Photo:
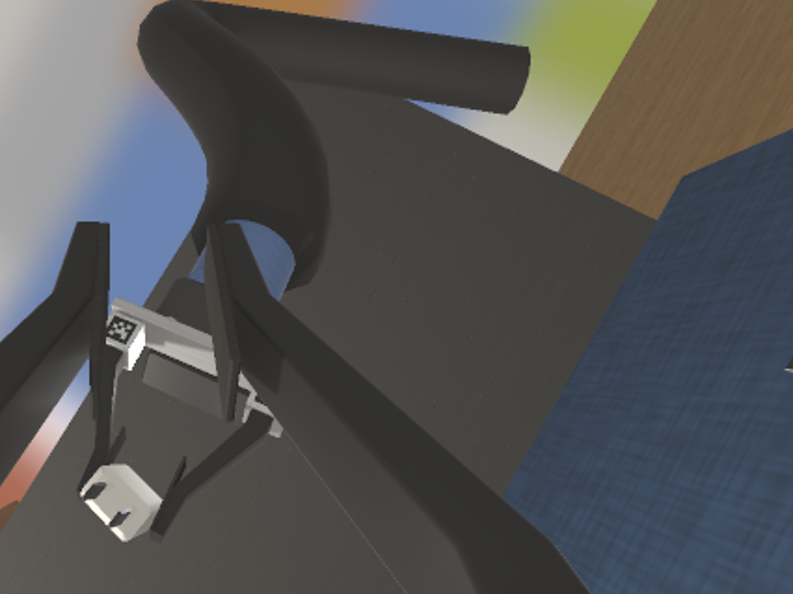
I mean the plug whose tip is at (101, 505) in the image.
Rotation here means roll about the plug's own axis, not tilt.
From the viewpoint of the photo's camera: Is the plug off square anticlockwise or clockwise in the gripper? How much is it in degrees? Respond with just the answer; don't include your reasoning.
Clockwise, 18 degrees

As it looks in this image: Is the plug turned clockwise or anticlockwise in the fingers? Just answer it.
Clockwise
